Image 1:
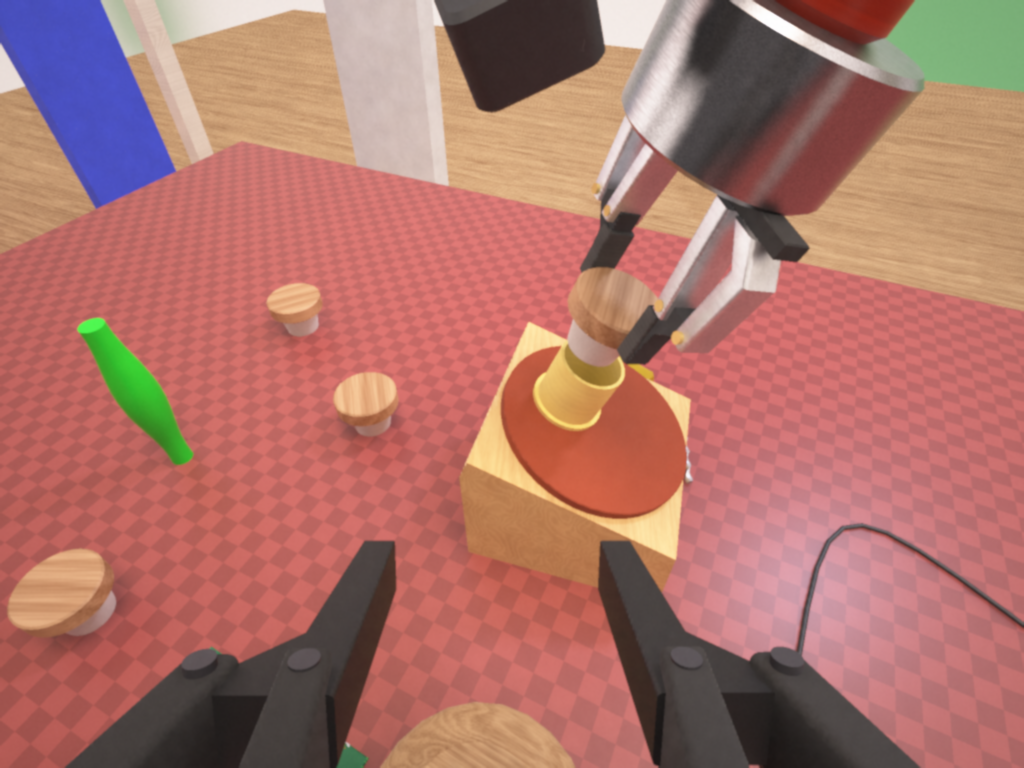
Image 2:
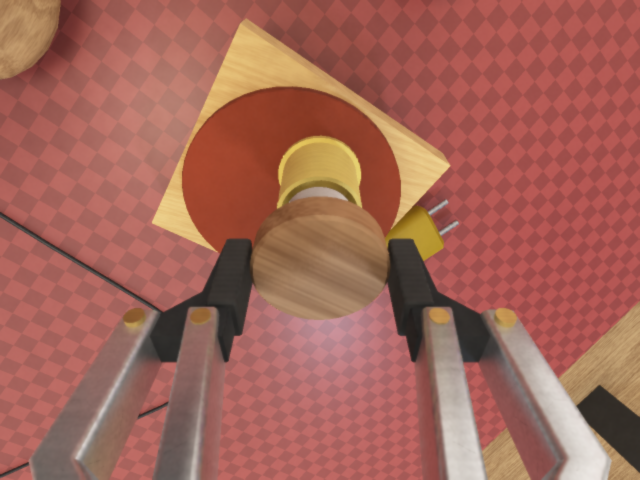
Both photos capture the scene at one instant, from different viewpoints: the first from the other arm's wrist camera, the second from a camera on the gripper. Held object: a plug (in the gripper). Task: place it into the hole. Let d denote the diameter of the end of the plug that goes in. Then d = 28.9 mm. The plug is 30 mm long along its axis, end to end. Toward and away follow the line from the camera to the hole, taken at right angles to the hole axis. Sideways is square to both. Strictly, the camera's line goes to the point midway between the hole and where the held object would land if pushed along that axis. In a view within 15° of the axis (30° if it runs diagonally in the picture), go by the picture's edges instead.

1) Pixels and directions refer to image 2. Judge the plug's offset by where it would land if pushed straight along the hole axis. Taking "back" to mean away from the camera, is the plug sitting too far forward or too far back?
too far forward
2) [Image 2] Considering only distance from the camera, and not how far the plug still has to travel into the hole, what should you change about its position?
Move it farther from the camera
